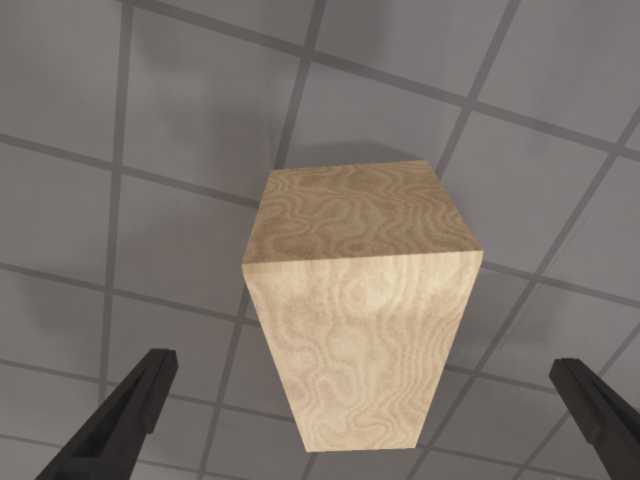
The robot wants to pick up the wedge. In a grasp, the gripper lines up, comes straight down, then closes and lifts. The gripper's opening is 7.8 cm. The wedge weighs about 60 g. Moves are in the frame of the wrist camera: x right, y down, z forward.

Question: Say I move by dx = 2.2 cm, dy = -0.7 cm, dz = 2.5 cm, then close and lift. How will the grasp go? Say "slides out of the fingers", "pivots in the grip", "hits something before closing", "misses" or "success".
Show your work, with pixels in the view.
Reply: Open fingertips: (292, 305) and (584, 311)
Their height above the table: 1.1 cm
Way in: a finger hits the wedge at (272, 354).
Answer: hits something before closing
